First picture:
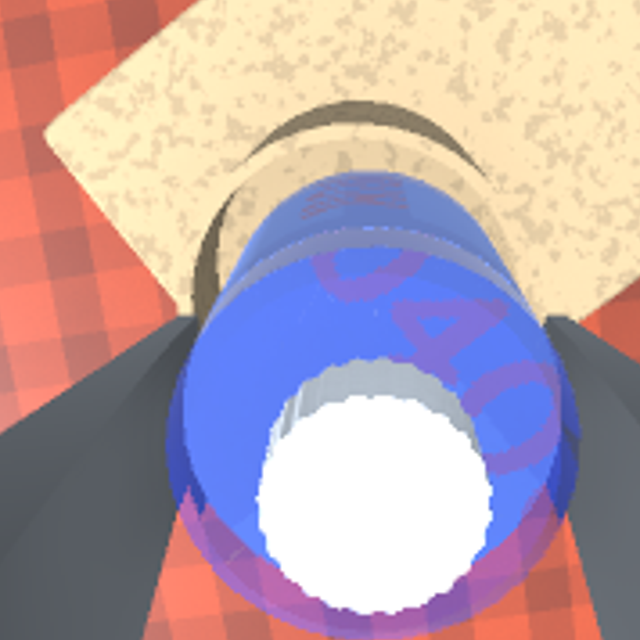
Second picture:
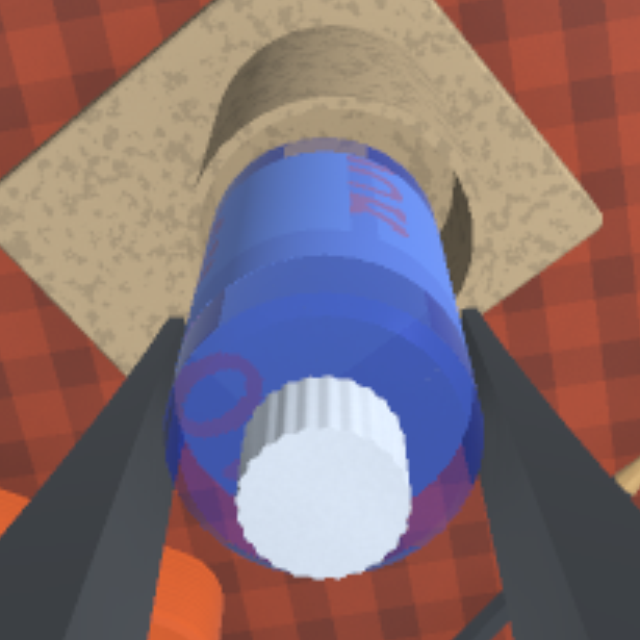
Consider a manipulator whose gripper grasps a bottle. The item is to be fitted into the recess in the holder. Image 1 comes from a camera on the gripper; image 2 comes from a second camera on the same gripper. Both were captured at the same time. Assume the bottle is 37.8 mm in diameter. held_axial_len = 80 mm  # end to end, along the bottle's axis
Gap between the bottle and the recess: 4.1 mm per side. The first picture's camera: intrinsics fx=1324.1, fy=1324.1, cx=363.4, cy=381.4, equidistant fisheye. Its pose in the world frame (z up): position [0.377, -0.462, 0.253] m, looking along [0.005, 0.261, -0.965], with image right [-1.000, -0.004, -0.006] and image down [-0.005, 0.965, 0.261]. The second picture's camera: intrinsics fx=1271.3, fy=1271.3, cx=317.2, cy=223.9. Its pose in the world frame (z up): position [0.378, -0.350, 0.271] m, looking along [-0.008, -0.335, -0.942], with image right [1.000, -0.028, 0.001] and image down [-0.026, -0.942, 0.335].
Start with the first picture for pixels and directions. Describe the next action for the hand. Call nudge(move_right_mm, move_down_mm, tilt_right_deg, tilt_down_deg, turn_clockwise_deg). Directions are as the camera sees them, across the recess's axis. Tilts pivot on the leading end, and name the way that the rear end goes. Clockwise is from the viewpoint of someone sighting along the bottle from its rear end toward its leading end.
nudge(-2.0, 0.0, 0, 0, 0)
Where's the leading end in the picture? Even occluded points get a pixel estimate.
(369, 303)
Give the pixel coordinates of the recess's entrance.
(355, 303)
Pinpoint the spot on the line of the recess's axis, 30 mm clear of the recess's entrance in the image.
(352, 355)
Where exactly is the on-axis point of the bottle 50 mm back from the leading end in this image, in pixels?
(372, 403)
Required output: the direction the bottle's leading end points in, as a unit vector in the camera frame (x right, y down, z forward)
[0.00, -0.26, 0.97]
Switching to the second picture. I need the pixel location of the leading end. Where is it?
(324, 243)
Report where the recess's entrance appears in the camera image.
(336, 242)
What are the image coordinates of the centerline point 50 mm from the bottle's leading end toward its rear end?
(323, 377)
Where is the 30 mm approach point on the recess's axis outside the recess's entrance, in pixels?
(339, 314)
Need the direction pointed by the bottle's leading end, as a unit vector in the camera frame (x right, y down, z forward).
[0.01, -0.34, 0.94]
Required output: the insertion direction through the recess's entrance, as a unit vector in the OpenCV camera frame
[0.00, -0.34, 0.94]
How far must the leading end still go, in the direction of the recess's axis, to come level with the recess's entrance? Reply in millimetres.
0.3 mm
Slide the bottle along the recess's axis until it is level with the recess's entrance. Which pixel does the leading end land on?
(324, 242)
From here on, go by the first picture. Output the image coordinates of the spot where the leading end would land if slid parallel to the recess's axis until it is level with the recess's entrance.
(369, 303)
